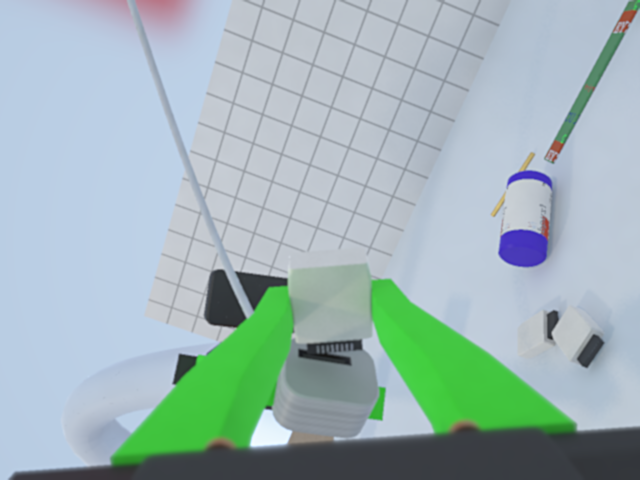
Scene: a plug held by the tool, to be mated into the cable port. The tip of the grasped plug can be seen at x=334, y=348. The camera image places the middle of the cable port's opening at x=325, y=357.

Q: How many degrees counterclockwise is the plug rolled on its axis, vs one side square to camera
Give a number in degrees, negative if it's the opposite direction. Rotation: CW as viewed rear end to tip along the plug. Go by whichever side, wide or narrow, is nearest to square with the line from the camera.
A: 0

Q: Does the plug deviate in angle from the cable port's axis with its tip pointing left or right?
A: Right

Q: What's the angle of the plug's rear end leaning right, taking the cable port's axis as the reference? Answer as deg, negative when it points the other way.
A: -18

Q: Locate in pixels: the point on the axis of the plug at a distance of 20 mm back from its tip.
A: x=331, y=306

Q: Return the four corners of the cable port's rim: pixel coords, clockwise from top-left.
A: x=298, y=348, x=351, y=357, x=351, y=366, x=298, y=357

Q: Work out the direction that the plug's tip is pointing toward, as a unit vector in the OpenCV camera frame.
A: [0.07, 0.83, 0.55]

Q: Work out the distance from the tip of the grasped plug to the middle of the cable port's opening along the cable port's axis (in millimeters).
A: 5.3

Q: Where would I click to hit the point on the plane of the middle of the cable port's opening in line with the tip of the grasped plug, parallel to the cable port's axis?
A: x=331, y=358

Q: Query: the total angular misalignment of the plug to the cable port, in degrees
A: 19
